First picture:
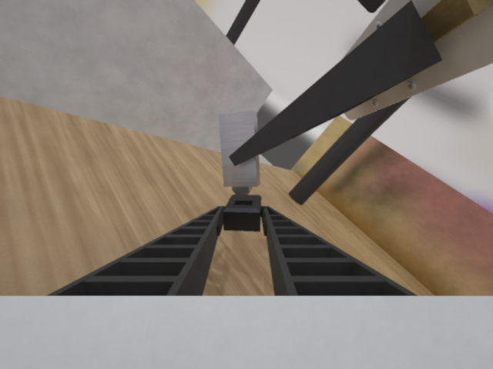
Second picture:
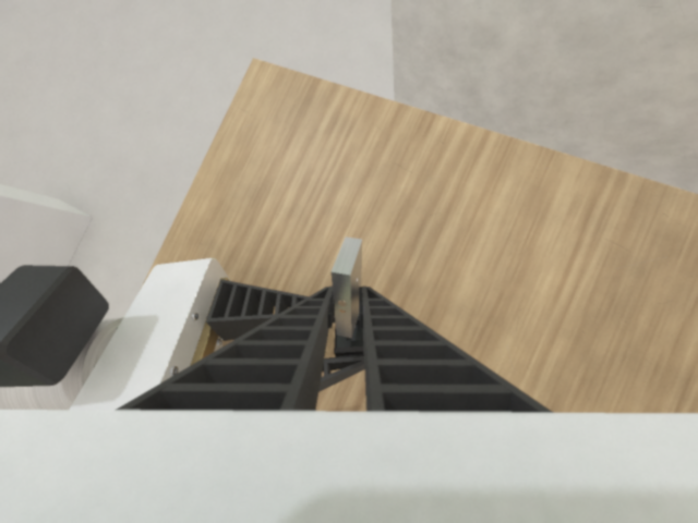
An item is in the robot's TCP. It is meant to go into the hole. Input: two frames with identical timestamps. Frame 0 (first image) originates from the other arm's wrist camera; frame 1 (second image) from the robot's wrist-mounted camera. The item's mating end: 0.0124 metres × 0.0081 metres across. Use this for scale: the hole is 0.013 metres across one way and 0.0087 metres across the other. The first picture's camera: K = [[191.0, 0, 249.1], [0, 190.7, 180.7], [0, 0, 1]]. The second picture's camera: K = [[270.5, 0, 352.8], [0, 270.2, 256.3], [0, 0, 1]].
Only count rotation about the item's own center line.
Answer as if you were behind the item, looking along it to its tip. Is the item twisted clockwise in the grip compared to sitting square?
Yes
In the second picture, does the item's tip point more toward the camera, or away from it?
Away
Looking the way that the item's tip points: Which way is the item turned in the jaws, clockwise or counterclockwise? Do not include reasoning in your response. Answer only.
Clockwise
